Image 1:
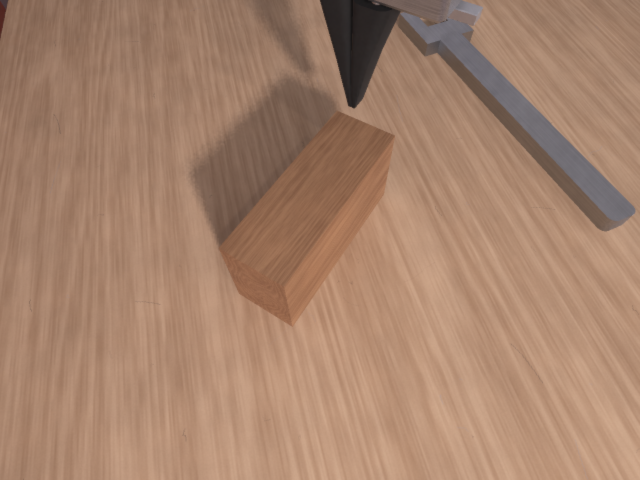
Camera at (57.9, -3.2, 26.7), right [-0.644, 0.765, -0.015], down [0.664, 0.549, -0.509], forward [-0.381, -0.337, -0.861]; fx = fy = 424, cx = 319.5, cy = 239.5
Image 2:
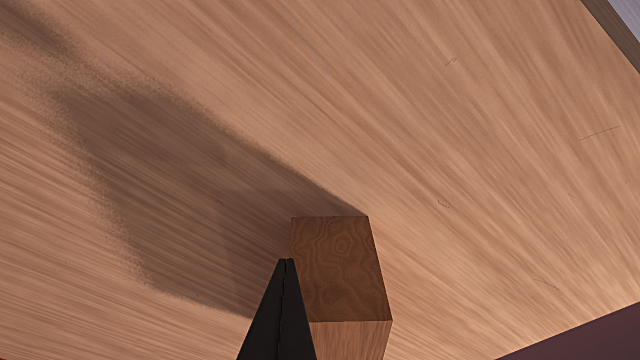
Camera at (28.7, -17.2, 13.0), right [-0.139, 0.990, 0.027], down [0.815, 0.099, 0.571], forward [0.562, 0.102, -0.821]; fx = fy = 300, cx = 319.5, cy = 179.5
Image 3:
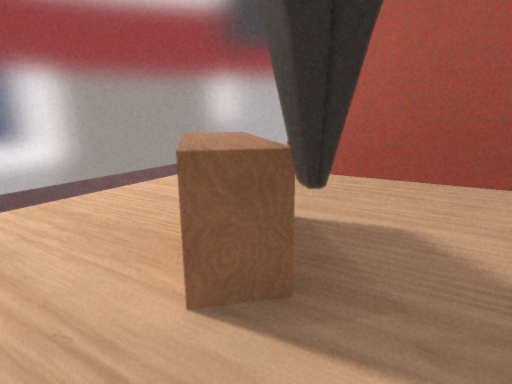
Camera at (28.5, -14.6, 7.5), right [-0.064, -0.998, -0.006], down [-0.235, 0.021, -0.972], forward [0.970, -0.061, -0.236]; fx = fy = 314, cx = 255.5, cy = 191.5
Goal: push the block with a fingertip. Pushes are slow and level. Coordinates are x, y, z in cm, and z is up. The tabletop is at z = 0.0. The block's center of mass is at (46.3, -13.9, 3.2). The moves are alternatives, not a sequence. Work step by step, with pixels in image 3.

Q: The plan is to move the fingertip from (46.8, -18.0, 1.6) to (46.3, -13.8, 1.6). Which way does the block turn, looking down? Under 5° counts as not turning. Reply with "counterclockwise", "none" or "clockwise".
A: Center of mass: (223, 193)
Path: (292, 214) to (222, 219)
The line of the push goes through the center of mass.
That leaves almost no lever to turn it.
Answer: none

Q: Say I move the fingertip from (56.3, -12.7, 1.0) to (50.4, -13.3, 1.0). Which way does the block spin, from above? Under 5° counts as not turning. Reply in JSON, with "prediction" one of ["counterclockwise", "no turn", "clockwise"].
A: Center of mass: (223, 193)
Path: (215, 189) to (219, 208)
Looking along the push, its line passes 0.1 cm right of the center of mass.
That leaves almost no lever to turn it.
Answer: {"prediction": "no turn"}
